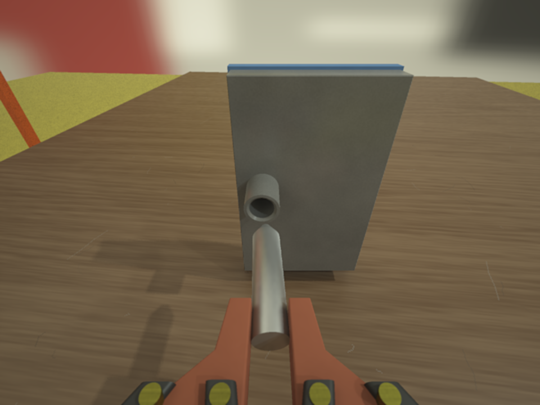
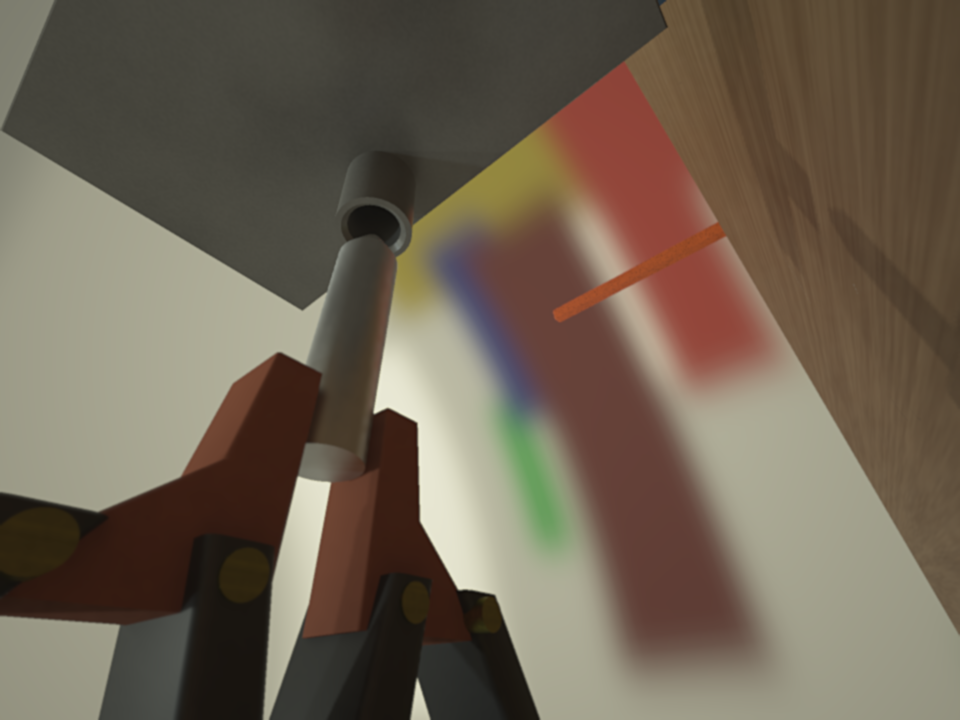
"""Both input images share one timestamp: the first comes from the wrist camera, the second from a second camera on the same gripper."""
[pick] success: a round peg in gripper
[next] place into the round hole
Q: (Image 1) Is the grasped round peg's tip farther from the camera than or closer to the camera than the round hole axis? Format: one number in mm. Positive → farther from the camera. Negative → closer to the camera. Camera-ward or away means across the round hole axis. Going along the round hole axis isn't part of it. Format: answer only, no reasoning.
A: 3.2

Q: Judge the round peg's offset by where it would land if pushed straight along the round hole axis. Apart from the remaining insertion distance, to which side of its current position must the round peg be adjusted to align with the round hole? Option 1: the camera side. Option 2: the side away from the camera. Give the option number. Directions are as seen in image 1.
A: 1

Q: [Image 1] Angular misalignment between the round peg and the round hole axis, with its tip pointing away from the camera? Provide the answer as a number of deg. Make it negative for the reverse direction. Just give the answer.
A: 0

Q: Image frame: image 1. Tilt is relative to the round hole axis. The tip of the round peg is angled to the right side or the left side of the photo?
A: It is angled to the left side.

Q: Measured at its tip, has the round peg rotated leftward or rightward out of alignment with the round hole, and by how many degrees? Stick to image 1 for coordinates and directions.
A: Leftward, 3°

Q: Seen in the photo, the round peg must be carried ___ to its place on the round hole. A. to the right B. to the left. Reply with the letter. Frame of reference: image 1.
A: B
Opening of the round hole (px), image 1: x=261, y=209
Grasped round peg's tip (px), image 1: x=265, y=226
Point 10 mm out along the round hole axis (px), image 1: x=261, y=223
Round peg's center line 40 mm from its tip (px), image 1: x=269, y=309
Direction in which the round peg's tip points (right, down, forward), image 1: [-0.04, -0.59, 0.81]
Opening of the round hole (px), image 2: x=373, y=231
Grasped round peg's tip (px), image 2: x=373, y=241
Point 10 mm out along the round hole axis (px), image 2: x=368, y=260
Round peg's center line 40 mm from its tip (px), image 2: x=335, y=403
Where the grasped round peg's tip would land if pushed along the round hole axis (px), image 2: x=377, y=217
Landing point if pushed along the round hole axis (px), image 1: x=265, y=215

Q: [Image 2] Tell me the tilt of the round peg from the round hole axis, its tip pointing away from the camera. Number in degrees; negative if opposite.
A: 1

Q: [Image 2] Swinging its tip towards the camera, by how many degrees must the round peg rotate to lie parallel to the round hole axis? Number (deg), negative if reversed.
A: 1
